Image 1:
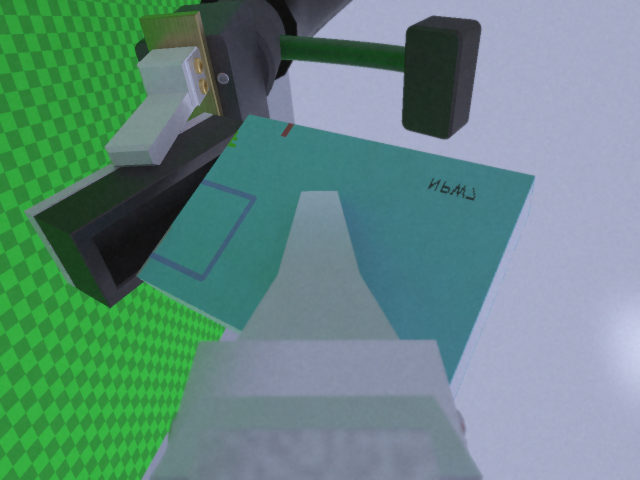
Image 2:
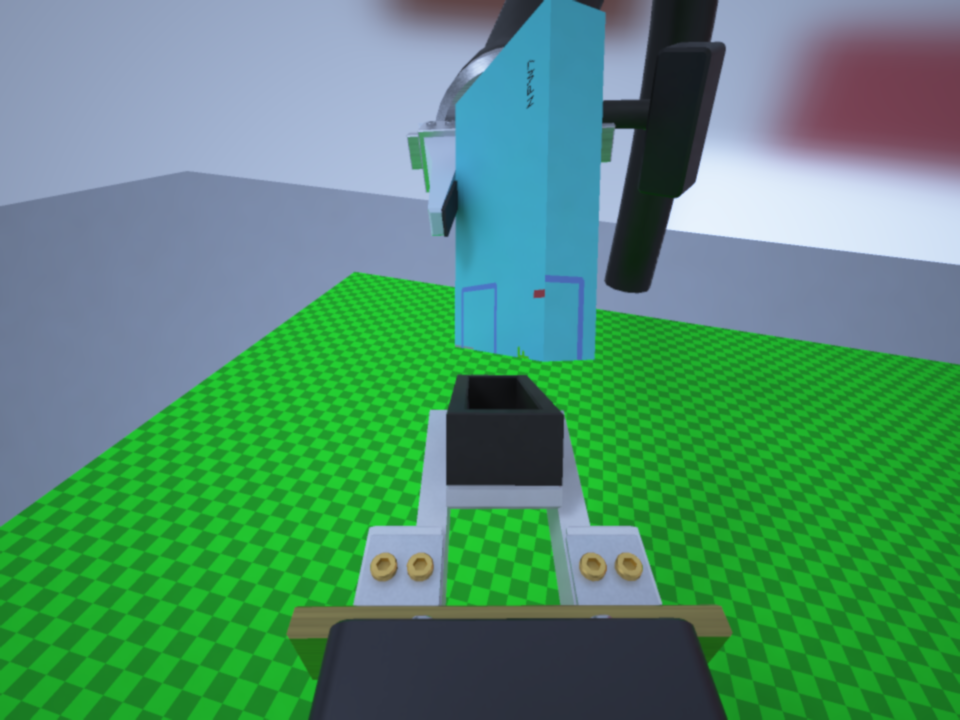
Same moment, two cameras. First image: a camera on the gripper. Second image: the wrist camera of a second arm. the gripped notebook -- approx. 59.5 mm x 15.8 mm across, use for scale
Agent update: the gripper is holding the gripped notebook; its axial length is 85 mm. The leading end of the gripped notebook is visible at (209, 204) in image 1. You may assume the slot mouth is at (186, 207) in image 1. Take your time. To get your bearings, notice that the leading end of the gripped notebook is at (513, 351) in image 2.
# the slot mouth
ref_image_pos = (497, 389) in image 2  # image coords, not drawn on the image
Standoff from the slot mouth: 11.9 mm
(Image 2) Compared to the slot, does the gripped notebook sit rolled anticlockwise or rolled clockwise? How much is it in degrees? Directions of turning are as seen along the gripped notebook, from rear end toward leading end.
Anticlockwise, 24 deg
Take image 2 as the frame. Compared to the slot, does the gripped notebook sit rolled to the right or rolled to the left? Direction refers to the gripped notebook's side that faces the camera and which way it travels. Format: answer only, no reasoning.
Right
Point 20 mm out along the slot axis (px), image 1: (232, 224)
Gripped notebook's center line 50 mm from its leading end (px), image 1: (350, 254)
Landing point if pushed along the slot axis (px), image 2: (512, 389)
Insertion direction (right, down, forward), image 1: [-0.83, -0.29, 0.47]
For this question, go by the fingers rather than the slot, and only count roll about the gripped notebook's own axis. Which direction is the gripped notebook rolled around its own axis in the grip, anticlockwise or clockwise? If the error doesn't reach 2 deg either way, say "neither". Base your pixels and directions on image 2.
Anticlockwise
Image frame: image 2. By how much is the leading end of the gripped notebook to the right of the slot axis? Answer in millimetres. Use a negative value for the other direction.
4.9
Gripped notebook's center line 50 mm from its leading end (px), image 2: (515, 188)
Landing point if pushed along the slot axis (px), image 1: (183, 194)
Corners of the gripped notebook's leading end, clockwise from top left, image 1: (249, 114), (268, 147), (168, 297), (135, 275)
